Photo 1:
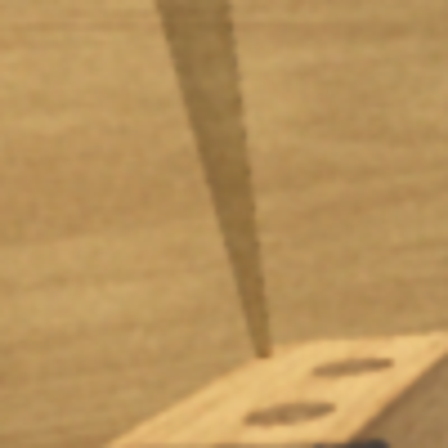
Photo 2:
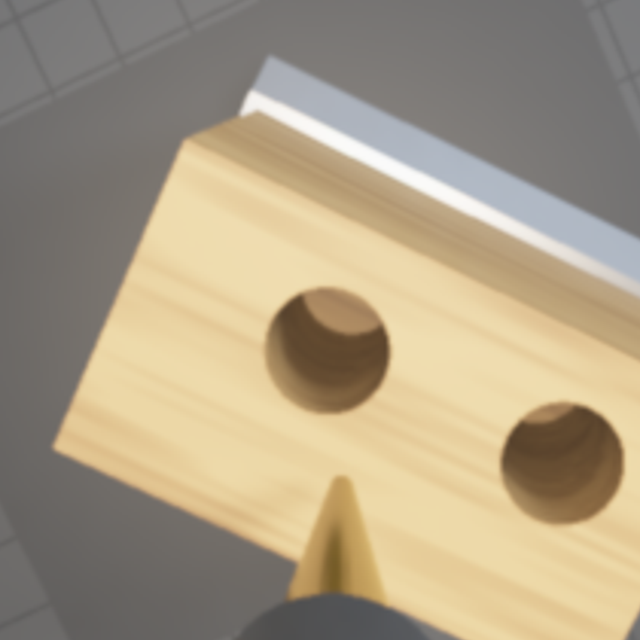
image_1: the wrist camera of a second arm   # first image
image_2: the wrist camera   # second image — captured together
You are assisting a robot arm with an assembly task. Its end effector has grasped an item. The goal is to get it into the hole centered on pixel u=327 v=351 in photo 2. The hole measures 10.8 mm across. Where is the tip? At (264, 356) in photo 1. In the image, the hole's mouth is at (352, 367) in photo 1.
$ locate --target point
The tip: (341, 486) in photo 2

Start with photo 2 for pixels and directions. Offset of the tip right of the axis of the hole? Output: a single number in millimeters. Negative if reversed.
1.2
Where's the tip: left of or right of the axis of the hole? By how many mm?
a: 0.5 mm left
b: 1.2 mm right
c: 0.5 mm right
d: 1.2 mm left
b
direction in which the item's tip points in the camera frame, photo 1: [0.19, 0.93, 0.32]
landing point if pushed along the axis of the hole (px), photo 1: (268, 381)
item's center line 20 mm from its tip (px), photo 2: (339, 551)
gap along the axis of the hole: 3.3 mm
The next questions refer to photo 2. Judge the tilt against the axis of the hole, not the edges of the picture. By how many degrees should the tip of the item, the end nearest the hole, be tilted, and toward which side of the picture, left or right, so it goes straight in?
2° to the right
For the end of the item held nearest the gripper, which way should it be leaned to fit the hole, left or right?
left
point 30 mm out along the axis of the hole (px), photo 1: (322, 125)
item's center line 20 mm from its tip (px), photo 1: (232, 197)
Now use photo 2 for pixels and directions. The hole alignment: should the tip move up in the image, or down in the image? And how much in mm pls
11.0 mm up
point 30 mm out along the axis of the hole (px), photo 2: (307, 407)
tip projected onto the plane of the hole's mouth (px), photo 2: (343, 479)
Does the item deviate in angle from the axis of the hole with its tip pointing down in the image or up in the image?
up
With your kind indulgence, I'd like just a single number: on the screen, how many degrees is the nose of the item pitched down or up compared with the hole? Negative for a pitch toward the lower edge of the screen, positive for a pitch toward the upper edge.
+3°
